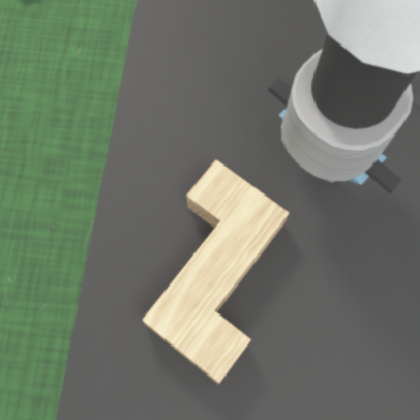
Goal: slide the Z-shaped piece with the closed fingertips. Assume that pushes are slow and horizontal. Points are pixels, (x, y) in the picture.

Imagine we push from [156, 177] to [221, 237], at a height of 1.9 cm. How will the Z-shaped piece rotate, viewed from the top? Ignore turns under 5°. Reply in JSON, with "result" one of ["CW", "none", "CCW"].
{"result": "CW"}
